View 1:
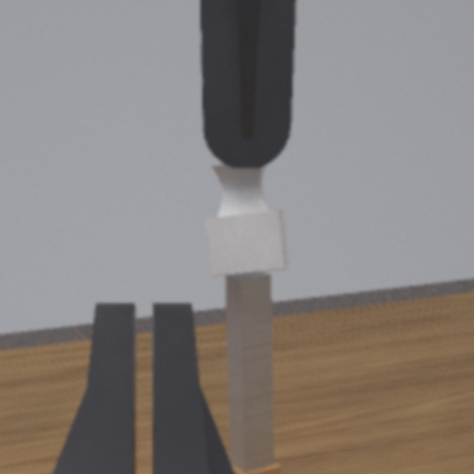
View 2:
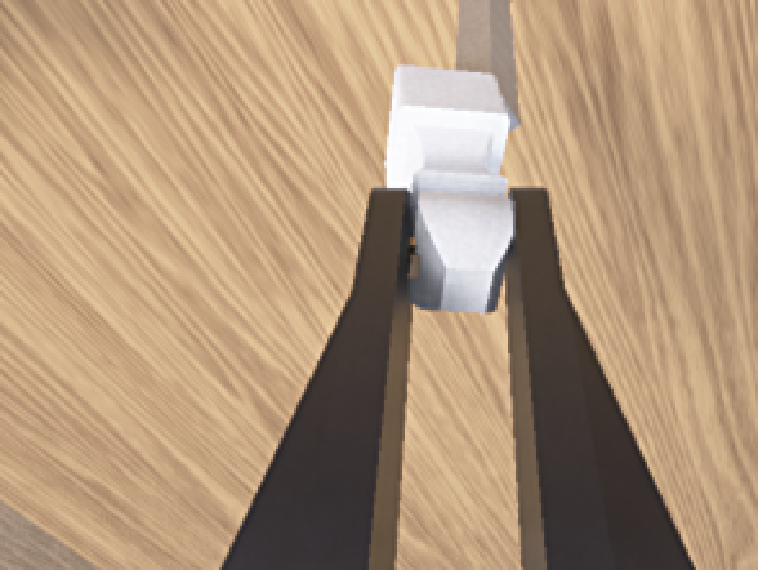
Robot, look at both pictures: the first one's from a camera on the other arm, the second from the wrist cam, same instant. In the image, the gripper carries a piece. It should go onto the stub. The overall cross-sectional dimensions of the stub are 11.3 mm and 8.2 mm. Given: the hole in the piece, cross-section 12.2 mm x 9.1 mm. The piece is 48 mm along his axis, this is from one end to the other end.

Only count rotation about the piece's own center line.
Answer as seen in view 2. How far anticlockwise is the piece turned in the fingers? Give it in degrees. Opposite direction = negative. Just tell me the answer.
-8

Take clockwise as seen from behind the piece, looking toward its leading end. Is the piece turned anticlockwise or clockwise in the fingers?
clockwise
